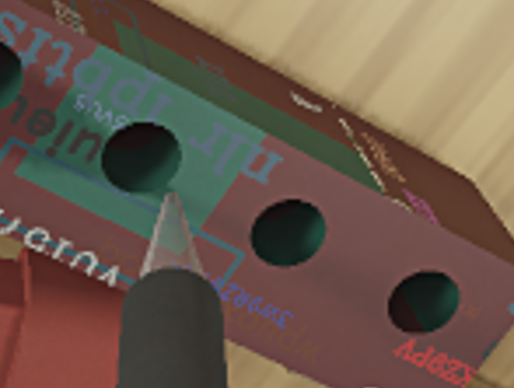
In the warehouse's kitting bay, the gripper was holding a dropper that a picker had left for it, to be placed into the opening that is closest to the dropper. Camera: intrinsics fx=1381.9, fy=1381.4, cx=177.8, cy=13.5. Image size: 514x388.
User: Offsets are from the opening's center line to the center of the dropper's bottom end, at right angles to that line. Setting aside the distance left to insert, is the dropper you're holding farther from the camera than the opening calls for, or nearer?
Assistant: Farther
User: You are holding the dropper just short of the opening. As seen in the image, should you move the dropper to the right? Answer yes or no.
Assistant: No
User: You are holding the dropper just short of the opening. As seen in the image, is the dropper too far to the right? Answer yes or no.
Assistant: Yes
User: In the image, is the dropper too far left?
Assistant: No
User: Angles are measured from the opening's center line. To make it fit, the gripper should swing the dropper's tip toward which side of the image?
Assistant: Left
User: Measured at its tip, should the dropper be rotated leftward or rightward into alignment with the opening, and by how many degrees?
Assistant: Leftward, 6.9°
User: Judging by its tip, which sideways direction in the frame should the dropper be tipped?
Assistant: Left
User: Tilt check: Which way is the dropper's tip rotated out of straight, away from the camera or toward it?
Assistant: The tip is rotated 6.9° away from the camera.
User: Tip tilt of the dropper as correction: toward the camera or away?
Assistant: As correction, the tip should be tilted 6.9° toward the camera.
